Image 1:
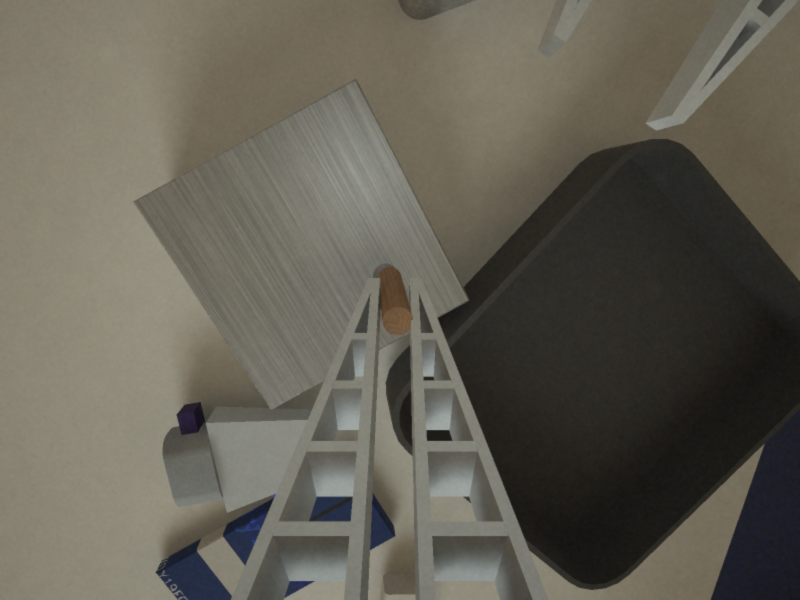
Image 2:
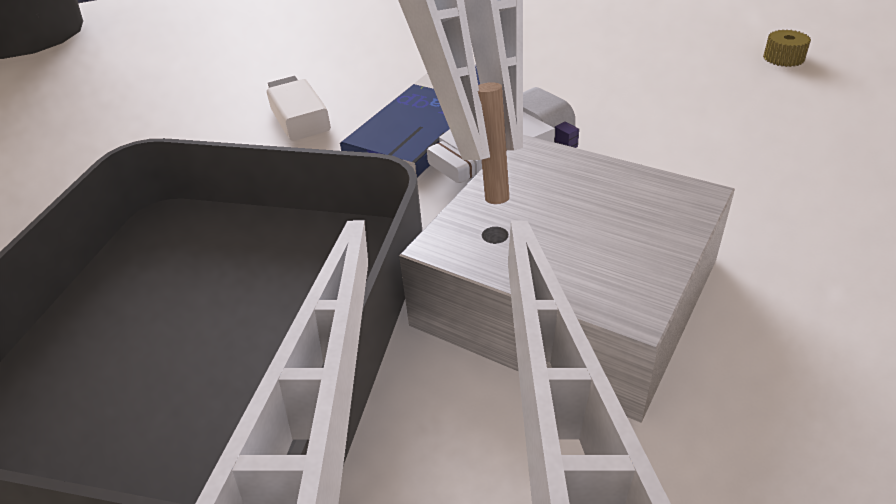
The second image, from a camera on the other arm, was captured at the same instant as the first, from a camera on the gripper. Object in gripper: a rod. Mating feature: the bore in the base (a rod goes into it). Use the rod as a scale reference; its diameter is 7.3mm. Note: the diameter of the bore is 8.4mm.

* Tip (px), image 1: (389, 278)
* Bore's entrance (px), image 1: (385, 276)
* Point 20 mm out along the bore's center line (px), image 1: (391, 286)
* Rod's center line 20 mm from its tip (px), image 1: (394, 301)
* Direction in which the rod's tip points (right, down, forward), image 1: [-0.08, -0.34, 0.94]
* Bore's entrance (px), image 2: (495, 235)
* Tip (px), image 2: (497, 198)
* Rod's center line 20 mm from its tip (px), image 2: (492, 135)
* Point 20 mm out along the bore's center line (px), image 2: (494, 182)
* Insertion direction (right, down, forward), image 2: [0.06, 0.75, 0.66]
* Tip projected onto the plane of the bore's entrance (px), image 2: (497, 237)
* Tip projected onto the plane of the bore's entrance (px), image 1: (385, 271)

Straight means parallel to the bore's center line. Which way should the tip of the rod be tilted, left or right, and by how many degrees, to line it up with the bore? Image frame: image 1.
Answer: Left, 2 degrees

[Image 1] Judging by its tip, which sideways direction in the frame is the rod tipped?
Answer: Right

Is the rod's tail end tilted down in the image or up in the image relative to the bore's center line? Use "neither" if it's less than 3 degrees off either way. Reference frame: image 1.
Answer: Down

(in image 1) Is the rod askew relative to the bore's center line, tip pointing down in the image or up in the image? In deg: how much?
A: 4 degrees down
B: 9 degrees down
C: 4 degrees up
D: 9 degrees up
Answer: D

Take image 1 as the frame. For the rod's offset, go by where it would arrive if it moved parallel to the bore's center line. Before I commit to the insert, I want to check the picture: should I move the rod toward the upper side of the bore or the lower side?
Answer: Move it toward the lower side in the picture.

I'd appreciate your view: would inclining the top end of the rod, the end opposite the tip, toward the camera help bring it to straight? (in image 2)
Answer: Yes

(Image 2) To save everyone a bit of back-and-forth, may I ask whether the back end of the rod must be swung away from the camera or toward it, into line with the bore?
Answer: Toward
